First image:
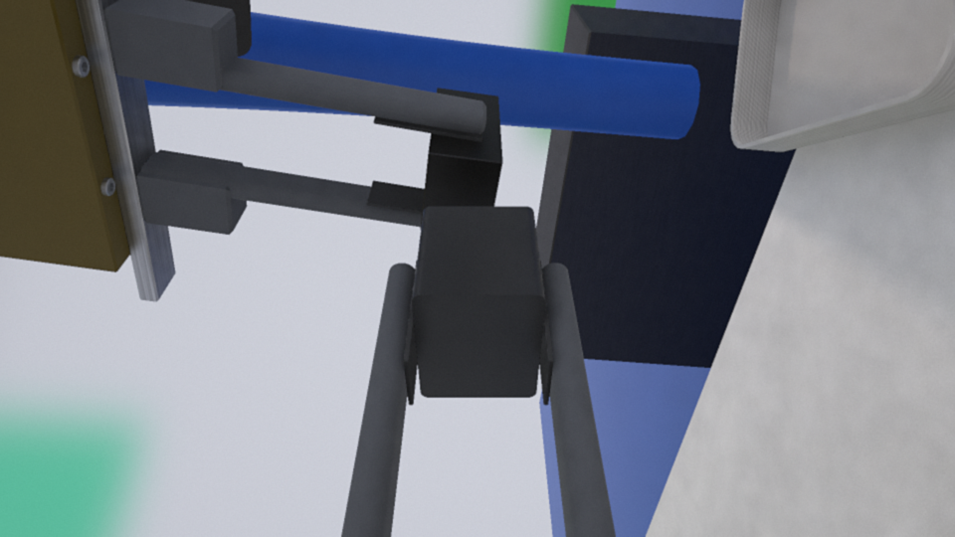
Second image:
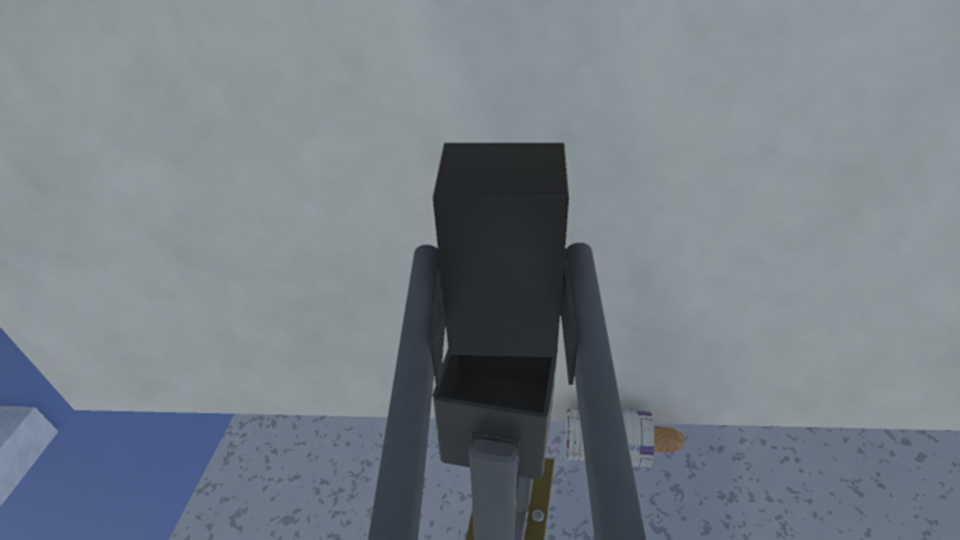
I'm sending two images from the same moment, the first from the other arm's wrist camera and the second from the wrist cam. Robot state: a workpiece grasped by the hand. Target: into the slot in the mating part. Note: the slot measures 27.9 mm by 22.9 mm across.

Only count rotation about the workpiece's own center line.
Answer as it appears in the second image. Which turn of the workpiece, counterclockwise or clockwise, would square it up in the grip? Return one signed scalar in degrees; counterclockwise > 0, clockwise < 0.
2.3
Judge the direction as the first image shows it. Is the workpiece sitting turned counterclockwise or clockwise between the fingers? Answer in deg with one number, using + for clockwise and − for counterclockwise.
-2.3
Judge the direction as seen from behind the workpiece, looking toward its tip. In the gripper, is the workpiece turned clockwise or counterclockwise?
clockwise
